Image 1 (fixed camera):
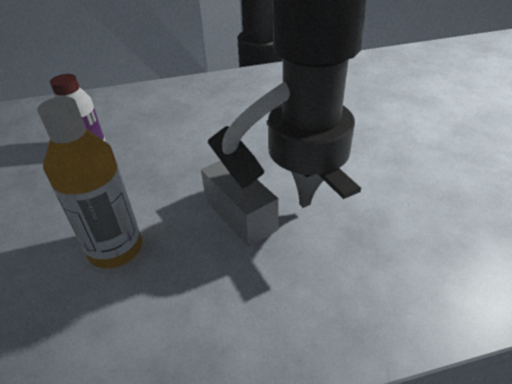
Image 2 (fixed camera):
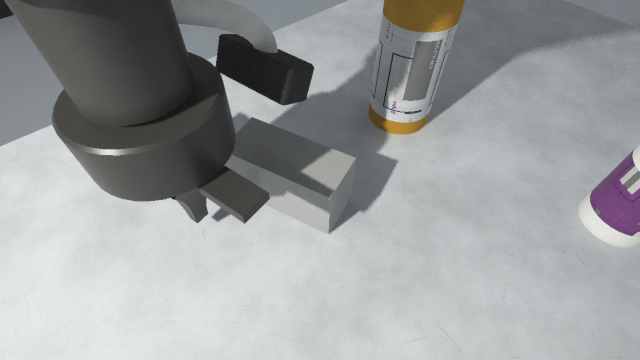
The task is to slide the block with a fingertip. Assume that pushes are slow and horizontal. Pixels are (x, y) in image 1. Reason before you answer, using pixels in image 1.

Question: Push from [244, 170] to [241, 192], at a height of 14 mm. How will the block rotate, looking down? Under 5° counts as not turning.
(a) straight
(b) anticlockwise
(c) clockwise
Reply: Center of mass: [239, 199]
The line of the push goes through the center of mass.
The fingertip meets that side 51° from head-on, so it slides along it, and the force ends up right of the center of mass.
That turns it counterclockwise.
Answer: b
